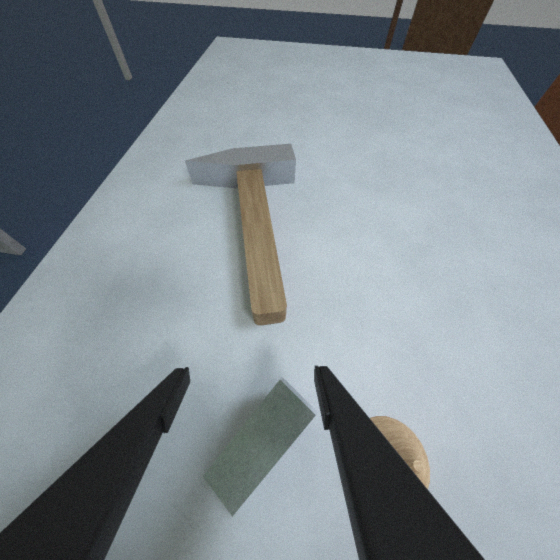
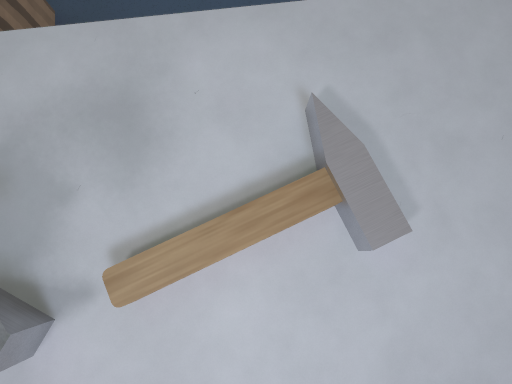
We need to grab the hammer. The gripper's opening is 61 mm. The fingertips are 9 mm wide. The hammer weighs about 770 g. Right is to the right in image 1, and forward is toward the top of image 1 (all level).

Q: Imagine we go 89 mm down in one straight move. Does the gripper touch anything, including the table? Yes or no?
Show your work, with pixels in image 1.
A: Path of the gripper's tip: [252, 373] to [261, 398]
Height above the table: 74 mm to -14 mm
After 35 mm, a finger hits the steel wedge at [309, 404].
Answer: Yes
